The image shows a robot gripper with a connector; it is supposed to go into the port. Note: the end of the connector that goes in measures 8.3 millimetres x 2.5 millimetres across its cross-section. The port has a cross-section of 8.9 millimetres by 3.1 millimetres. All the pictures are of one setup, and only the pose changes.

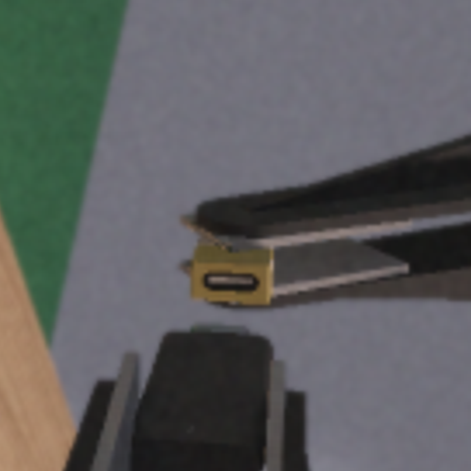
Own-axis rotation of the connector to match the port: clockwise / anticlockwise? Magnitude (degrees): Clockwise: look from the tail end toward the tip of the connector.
0°
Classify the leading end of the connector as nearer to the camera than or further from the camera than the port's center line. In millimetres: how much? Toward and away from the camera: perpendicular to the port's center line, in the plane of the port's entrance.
0.0 mm
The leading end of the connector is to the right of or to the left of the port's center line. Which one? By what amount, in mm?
0.0 mm
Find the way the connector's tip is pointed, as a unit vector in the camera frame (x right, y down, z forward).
[0.13, -0.22, 0.97]

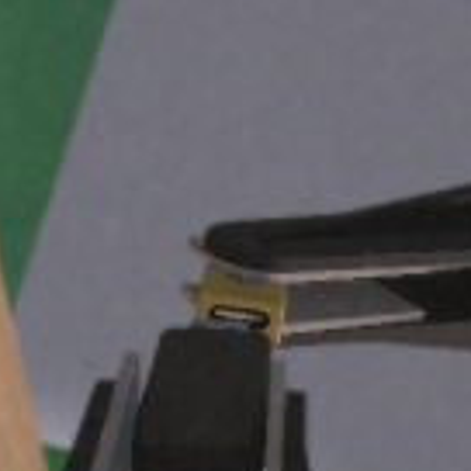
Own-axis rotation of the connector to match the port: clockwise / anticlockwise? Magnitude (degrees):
clockwise, 6°
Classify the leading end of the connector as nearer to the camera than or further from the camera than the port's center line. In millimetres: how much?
nearer, 1.6 mm
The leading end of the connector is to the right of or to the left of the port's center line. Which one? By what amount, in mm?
left, 2.4 mm
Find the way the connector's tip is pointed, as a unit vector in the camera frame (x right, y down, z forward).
[0.13, -0.25, 0.96]

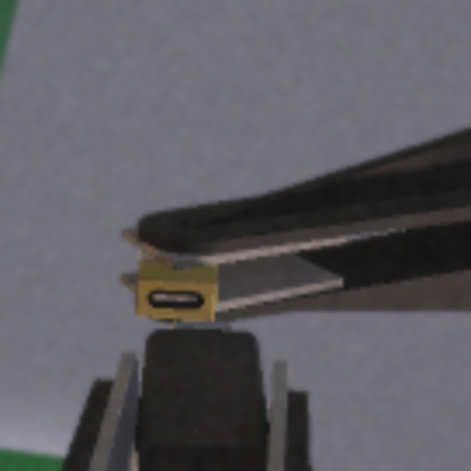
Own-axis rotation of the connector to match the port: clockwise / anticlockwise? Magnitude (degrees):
clockwise, 2°
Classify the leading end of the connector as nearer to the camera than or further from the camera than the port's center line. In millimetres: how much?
nearer, 3.9 mm
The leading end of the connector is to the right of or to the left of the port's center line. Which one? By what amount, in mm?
right, 3.9 mm
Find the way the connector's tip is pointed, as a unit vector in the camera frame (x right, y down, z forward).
[0.04, -0.24, 0.97]
